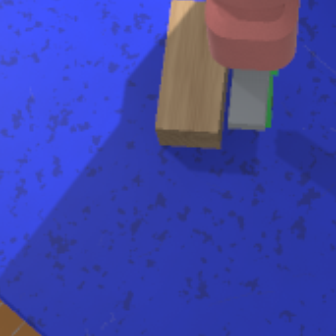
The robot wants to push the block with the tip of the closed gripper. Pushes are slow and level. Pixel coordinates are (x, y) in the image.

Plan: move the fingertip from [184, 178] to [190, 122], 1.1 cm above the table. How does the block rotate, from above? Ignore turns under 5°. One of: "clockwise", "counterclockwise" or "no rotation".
no rotation
